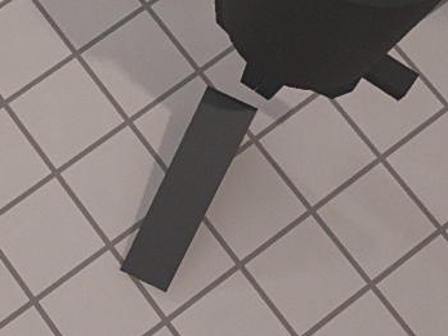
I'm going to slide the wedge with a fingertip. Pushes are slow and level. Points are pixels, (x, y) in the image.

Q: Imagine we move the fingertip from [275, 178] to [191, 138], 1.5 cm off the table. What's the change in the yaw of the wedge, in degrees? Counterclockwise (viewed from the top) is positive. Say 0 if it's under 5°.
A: 31

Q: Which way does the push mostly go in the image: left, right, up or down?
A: left
